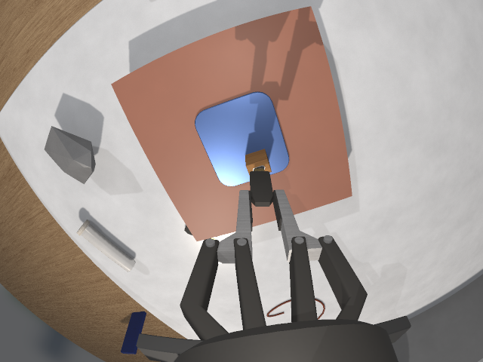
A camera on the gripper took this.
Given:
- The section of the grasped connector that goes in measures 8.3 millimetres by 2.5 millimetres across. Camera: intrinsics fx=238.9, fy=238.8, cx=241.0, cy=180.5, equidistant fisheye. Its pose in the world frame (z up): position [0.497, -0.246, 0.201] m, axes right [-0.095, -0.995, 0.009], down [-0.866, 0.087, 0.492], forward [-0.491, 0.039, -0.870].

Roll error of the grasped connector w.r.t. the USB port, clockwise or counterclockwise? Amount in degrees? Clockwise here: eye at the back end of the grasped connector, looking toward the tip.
clockwise, 19°

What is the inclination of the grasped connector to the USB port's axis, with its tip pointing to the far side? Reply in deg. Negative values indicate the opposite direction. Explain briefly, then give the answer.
Tip at (259, 169)
30 mm back along its center line: (261, 191)
If it were straight, that would be at (262, 189)
The difference has a component of 2.1 px to the far side
At about 1.24 px/mm, that's 2.1 / 1.24 = 1.7 mm
Its back end leans asin(1.7 / 30) = 3° that way, so its tip points to the near side
So: -3

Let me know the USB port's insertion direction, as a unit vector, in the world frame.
[0.00, 0.00, -1.00]

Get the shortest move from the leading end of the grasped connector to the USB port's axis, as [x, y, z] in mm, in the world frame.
[0.0, 0.1, 0.0]

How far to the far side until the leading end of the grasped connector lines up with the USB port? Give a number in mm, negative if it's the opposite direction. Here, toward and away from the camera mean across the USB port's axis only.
0.0

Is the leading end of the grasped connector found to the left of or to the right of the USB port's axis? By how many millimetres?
right, 0.1 mm

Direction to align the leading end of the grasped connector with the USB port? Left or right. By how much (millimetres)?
left, 0.1 mm

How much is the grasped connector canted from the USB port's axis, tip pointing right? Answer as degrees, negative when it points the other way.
2

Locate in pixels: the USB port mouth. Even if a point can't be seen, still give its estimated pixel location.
(258, 169)

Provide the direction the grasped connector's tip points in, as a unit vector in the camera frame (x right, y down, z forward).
[0.01, -0.54, 0.84]

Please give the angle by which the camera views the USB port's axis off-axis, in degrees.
27°

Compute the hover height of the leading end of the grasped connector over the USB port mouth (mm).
1.4 mm

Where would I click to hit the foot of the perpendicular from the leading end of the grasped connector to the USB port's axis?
(259, 169)

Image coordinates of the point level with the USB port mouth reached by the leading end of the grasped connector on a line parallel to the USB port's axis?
(259, 169)
